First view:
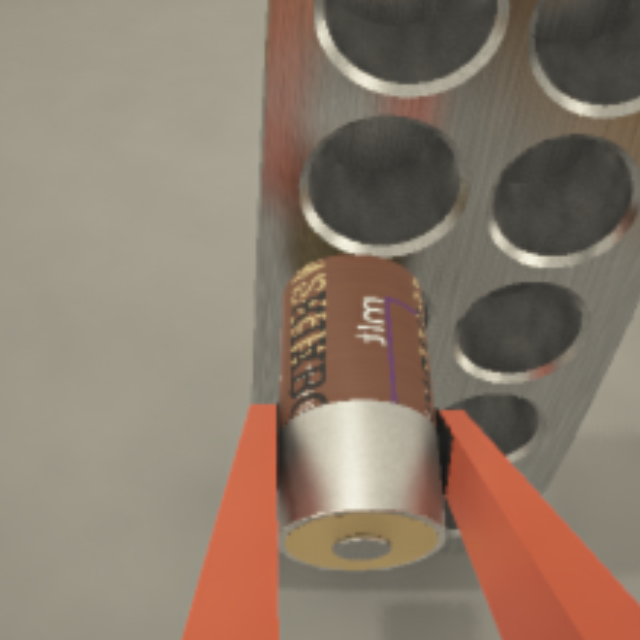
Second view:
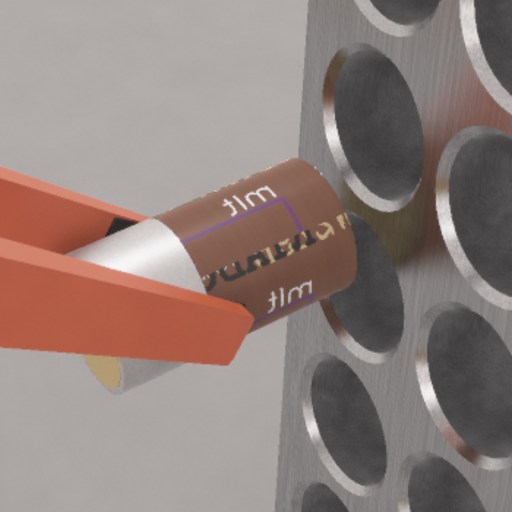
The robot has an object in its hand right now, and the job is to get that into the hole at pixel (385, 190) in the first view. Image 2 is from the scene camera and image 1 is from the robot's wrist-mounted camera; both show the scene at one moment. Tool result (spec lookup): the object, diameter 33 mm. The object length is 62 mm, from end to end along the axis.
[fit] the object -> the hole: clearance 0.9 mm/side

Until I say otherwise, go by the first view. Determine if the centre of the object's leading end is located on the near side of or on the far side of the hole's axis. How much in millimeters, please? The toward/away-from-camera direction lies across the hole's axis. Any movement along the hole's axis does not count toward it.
Far side, 24.1 mm
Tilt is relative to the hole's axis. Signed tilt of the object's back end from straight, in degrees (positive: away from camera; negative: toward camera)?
+8°
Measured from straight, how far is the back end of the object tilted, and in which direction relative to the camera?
8°, away from the camera
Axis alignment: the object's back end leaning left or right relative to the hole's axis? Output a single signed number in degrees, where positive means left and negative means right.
+1
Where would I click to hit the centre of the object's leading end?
(352, 299)
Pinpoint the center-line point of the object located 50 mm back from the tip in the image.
(359, 493)
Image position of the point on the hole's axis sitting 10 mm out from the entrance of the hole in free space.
(388, 217)
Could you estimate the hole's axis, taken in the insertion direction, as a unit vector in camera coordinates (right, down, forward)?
[-0.02, -0.67, 0.75]
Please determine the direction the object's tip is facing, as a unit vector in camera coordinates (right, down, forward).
[-0.01, -0.77, 0.64]
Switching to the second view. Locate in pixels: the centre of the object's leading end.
(317, 223)
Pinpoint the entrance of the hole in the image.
(370, 128)
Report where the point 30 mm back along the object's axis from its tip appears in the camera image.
(208, 272)
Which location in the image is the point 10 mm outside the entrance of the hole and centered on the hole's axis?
(334, 138)
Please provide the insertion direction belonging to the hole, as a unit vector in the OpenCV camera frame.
[0.86, -0.26, 0.44]
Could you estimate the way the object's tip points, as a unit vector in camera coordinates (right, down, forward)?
[0.85, -0.38, 0.37]
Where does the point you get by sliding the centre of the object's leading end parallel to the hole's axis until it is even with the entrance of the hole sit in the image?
(349, 213)
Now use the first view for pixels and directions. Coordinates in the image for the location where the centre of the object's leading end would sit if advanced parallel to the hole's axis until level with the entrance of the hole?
(350, 275)
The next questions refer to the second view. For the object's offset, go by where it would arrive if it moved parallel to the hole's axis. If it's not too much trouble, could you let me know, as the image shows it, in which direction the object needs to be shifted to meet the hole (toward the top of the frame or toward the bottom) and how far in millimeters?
Toward the top of the frame, 17.6 mm
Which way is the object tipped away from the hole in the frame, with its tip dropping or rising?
rising
